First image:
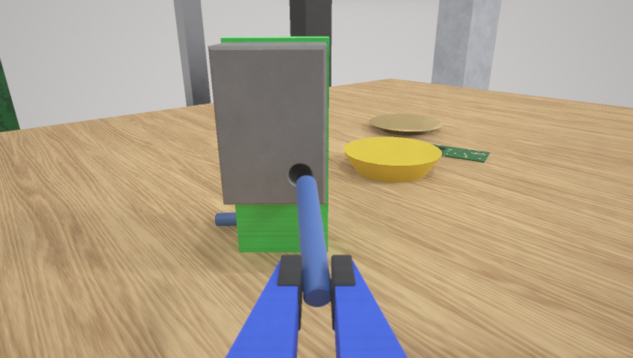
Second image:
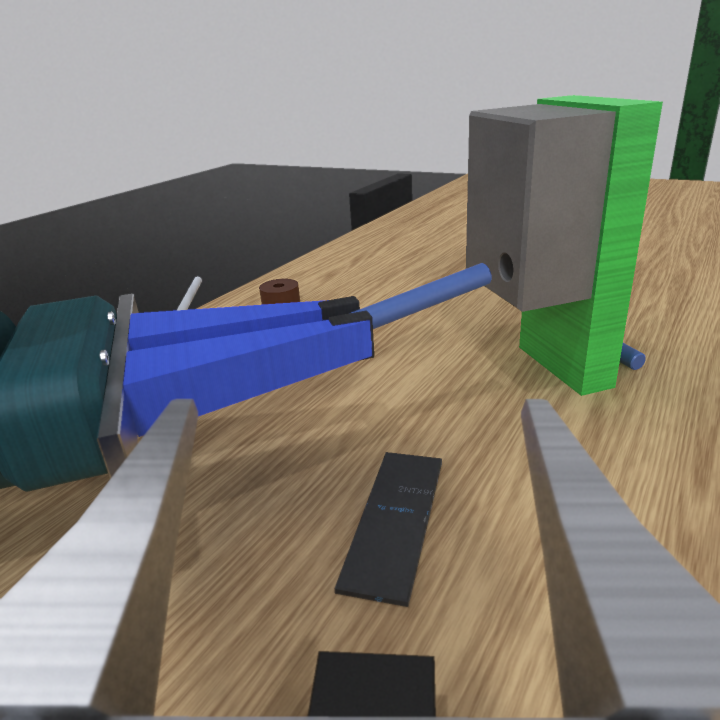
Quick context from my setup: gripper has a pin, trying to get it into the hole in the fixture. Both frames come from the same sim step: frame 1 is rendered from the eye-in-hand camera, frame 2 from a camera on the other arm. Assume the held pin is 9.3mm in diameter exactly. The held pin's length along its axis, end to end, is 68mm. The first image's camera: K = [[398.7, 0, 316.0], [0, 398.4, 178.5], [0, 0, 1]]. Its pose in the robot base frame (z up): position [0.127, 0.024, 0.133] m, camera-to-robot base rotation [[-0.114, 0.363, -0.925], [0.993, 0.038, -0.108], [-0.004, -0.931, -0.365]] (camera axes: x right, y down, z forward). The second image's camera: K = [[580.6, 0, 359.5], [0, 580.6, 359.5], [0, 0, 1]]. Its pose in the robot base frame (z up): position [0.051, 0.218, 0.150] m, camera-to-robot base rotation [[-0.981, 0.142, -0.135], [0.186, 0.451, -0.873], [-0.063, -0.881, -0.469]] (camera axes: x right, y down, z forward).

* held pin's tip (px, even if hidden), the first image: (306, 183)
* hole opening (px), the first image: (300, 175)
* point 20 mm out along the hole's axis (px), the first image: (298, 191)
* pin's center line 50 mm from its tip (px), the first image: (313, 258)
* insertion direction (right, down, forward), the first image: [0.00, -0.36, 0.93]
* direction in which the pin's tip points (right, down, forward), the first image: [-0.08, -0.51, 0.86]
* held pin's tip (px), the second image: (486, 273)
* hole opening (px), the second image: (505, 267)
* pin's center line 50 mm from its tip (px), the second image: (378, 314)
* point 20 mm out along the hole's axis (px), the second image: (462, 274)
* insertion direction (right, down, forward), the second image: [0.95, -0.19, 0.23]
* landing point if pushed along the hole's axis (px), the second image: (509, 269)
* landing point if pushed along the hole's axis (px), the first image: (306, 175)

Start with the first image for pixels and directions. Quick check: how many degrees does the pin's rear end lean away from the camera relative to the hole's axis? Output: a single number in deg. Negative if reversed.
8.9

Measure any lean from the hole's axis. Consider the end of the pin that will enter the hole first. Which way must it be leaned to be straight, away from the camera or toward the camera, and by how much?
Away from the camera, 8.9°

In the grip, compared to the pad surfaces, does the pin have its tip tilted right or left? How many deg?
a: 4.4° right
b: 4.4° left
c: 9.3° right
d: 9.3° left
b

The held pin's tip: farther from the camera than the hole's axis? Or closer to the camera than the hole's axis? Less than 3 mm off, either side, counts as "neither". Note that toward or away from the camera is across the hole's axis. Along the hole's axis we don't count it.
neither

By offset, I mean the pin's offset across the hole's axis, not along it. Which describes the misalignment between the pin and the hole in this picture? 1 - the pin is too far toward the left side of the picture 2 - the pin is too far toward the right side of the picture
2

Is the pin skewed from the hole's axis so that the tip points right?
no

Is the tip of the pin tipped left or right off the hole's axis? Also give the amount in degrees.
left, 5.2°
